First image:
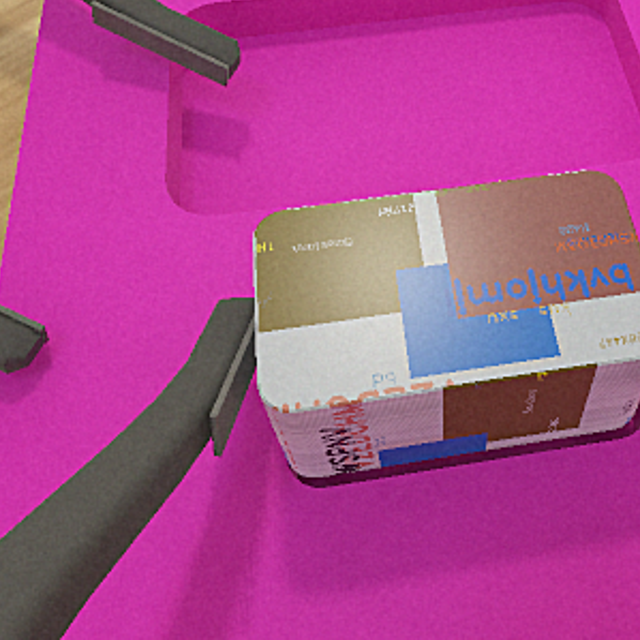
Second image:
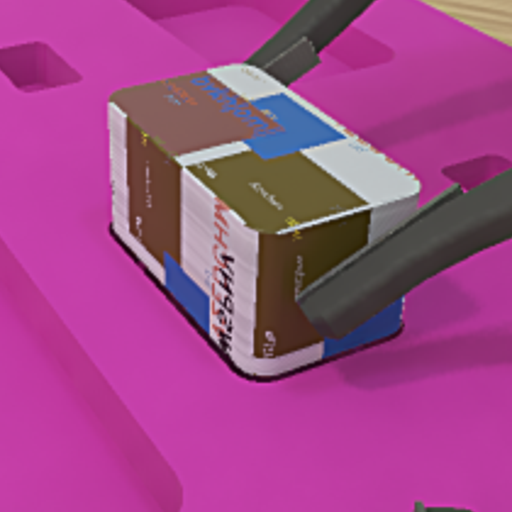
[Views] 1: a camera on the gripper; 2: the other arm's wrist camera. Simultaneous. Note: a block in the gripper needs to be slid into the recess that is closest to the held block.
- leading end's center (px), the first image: [452, 359]
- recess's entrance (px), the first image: [458, 362]
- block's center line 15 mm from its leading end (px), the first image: [453, 318]
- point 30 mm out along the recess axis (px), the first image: [459, 274]
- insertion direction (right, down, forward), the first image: [-0.01, 0.62, 0.79]
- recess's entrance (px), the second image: [246, 272]
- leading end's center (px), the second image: [247, 271]
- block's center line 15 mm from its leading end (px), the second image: [250, 200]
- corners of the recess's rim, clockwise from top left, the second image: [98, 222], [244, 182], [417, 330], [249, 391]
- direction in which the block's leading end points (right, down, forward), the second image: [-0.01, 0.82, 0.57]
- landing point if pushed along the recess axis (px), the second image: [247, 275]
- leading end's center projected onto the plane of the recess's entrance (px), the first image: [452, 361]
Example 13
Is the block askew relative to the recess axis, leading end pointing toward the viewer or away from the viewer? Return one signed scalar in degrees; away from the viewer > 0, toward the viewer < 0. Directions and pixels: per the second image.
-0.3
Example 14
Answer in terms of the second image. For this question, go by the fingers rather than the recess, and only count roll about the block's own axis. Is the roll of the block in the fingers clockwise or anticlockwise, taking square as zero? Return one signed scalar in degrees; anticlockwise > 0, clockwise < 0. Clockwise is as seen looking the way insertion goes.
+10.9
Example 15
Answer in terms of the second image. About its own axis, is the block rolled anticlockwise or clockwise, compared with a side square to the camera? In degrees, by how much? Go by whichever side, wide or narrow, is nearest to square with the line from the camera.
32.2° anticlockwise
